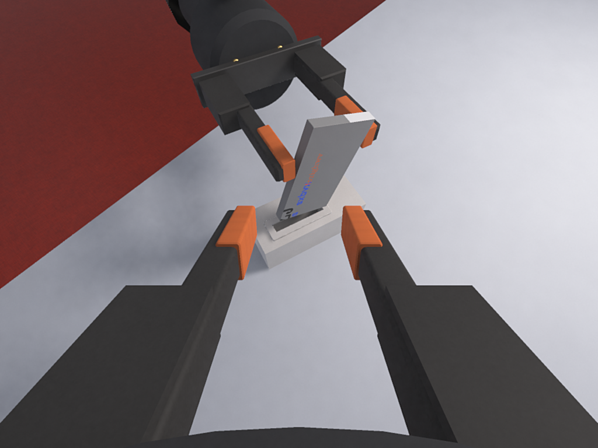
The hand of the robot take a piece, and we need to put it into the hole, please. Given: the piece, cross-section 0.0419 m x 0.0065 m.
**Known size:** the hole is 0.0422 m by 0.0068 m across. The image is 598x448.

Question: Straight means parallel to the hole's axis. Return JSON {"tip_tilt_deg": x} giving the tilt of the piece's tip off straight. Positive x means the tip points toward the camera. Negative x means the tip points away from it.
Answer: {"tip_tilt_deg": 8.5}

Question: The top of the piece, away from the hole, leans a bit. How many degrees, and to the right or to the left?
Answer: 13.4° to the right

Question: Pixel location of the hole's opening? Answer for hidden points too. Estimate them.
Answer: x=298, y=216

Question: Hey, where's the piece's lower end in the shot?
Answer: x=302, y=210

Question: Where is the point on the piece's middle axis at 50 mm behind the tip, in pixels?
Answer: x=324, y=161

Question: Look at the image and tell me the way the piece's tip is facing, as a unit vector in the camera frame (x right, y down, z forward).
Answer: [-0.26, 0.55, 0.80]

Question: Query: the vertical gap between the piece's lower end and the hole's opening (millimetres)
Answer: 12.8 mm

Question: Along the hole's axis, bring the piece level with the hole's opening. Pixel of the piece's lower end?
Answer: x=301, y=218
